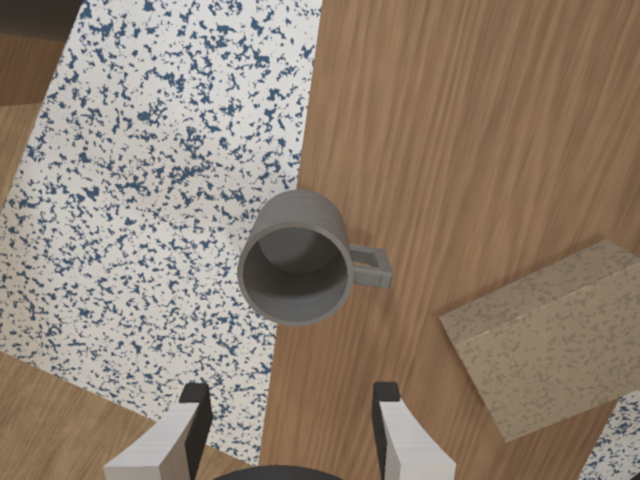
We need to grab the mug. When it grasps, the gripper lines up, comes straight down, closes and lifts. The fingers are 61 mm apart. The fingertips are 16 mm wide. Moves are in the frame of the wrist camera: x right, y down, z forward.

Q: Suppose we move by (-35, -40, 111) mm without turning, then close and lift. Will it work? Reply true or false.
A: true

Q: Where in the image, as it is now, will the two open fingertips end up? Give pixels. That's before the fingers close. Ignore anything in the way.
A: (201, 272) and (295, 272)

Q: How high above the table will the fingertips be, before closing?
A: 62 mm

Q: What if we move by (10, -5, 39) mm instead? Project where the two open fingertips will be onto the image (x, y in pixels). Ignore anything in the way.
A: (254, 359) and (383, 358)

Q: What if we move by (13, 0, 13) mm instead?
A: (251, 389) and (400, 388)

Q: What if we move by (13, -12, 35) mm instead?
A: (260, 346) and (391, 345)

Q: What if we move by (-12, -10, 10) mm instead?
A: (188, 367) and (339, 366)

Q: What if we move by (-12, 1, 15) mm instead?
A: (192, 390) and (338, 389)
